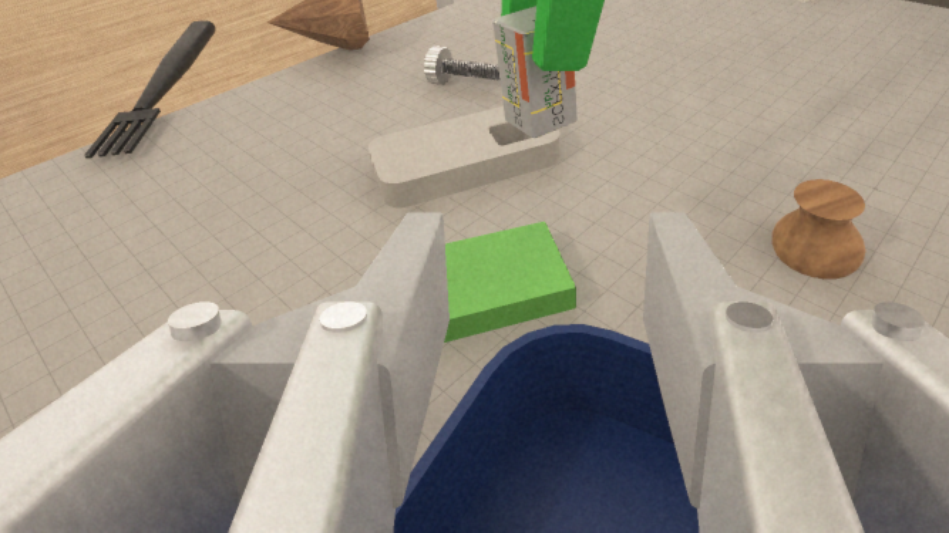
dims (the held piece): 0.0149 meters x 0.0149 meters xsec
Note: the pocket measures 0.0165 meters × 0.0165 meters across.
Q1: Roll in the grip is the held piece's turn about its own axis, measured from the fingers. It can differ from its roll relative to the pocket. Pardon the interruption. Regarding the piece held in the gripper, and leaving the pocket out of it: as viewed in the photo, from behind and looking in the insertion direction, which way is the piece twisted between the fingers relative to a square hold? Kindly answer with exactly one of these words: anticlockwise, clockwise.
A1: anticlockwise

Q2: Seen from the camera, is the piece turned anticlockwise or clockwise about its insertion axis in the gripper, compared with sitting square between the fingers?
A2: Anticlockwise

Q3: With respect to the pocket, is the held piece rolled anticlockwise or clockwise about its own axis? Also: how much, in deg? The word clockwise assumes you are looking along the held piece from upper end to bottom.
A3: anticlockwise, 12 degrees

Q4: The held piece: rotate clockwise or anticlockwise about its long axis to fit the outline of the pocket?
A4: clockwise

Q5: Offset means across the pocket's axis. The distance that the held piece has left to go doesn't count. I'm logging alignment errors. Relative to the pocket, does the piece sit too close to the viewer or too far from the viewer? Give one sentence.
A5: It sits too close to the viewer.

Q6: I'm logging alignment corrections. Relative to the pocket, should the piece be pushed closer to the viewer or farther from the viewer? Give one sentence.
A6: It should be pushed farther from the viewer.

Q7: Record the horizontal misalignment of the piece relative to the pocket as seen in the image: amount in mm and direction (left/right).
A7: 10 mm right

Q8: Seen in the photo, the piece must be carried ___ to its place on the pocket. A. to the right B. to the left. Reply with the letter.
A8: B

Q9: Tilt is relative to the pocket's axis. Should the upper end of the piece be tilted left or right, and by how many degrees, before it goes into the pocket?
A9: Right, 2 degrees

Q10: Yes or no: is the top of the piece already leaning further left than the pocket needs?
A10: yes

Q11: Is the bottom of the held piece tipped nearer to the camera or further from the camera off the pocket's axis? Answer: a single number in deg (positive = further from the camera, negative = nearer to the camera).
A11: -3

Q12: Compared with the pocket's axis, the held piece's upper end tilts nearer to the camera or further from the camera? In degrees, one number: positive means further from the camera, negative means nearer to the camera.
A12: 3

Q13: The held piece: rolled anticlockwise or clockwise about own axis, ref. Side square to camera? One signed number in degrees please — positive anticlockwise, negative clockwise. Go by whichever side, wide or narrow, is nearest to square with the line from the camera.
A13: 32

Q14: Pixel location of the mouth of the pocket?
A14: [511, 131]

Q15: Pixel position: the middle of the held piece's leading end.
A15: [541, 121]

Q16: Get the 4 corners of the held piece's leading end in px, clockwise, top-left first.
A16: [506, 120], [547, 104], [576, 121], [534, 138]

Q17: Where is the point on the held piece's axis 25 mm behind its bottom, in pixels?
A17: [532, 33]

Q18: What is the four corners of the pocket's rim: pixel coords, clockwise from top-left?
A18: [486, 126], [523, 117], [537, 135], [499, 145]

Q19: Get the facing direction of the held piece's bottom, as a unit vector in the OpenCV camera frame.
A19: [0.08, 0.86, 0.50]

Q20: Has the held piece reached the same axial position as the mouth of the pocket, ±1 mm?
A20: no

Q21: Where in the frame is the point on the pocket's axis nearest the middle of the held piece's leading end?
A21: [502, 19]

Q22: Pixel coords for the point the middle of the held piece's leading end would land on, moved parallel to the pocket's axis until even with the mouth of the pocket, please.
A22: [548, 254]

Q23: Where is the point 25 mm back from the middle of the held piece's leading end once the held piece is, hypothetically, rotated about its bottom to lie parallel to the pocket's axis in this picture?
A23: [536, 34]

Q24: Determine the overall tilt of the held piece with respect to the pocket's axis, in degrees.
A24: 4 degrees
